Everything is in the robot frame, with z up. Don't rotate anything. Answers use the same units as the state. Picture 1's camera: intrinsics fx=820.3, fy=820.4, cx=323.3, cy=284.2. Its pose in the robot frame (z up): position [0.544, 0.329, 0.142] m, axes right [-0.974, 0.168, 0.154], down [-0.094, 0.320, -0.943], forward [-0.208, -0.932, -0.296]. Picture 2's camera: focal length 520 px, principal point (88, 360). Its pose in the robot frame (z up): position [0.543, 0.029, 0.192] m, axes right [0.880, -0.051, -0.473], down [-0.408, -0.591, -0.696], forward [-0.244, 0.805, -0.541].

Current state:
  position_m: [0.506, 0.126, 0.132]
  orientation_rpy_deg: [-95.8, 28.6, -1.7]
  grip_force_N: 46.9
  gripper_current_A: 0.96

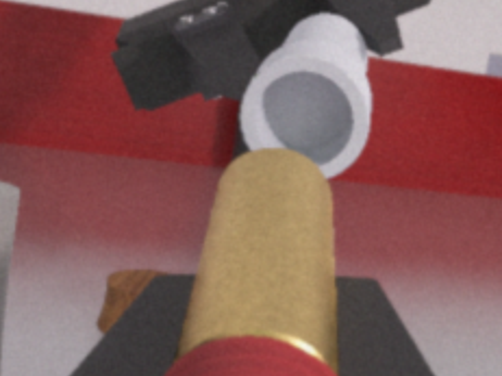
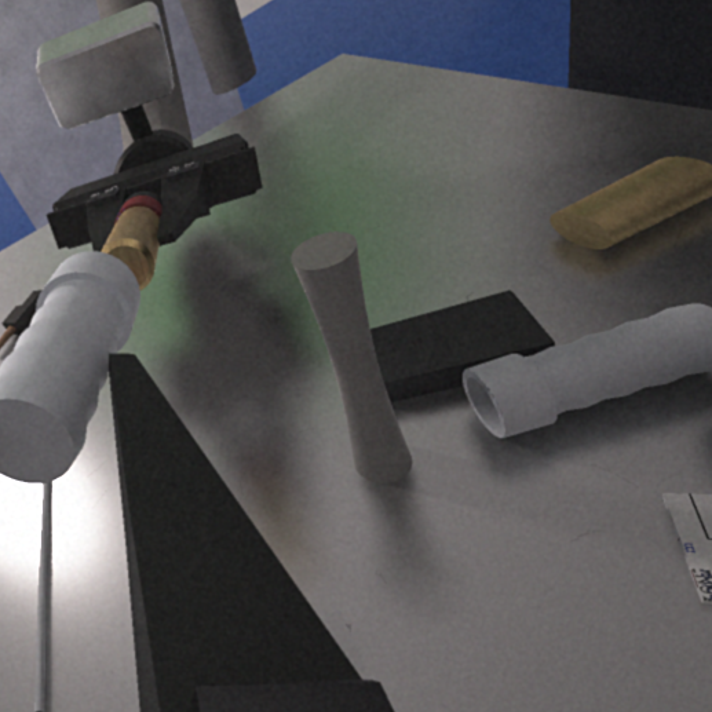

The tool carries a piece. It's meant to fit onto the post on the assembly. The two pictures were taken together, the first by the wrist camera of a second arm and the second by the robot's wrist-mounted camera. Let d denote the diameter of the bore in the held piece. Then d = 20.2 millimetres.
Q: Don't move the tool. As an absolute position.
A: [0.506, 0.126, 0.132]
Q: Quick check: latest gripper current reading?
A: 0.96 A
